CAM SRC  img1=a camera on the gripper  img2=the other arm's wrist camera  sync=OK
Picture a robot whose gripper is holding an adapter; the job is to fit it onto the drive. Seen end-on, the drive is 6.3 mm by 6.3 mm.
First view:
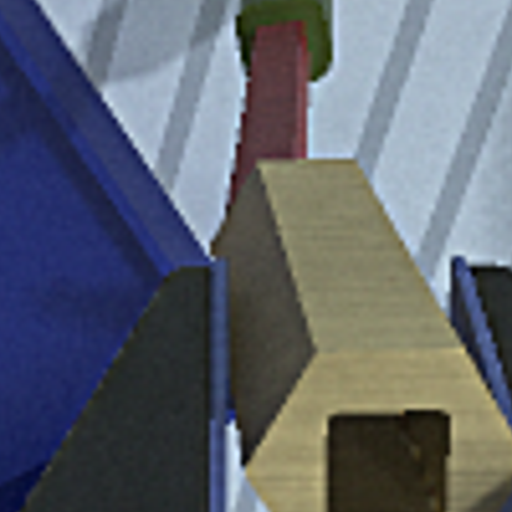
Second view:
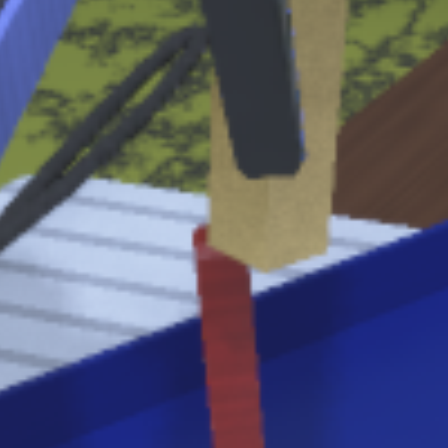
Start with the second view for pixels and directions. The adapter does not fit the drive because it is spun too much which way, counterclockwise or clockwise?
clockwise

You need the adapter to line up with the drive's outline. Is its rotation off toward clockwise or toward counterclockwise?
It's off toward clockwise.

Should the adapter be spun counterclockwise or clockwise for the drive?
Counterclockwise

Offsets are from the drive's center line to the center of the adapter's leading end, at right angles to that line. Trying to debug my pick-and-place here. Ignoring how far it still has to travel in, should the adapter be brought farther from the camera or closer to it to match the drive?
Farther

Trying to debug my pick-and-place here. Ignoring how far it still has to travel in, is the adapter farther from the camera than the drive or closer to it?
Closer

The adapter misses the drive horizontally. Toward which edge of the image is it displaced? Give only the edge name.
right

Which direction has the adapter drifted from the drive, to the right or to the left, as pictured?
It has drifted to the right.

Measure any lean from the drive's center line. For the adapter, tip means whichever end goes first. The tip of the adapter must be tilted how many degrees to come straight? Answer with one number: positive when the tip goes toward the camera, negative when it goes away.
+7°

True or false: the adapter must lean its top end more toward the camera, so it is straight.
False

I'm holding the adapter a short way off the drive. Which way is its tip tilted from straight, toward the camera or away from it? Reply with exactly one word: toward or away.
away

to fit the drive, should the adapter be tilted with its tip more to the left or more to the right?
right
